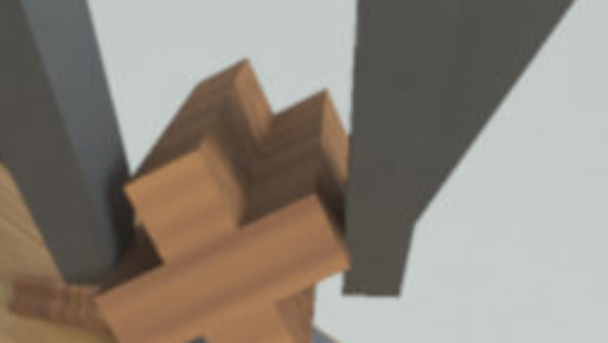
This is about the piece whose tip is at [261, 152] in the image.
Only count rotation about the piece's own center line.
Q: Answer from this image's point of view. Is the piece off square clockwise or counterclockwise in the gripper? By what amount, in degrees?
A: counterclockwise, 27°

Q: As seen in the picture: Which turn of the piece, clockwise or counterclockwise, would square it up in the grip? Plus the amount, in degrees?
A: clockwise, 27°

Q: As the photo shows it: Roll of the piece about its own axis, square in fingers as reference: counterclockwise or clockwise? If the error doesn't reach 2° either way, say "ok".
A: counterclockwise

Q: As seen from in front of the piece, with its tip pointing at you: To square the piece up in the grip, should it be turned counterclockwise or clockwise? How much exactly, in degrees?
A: counterclockwise, 27°
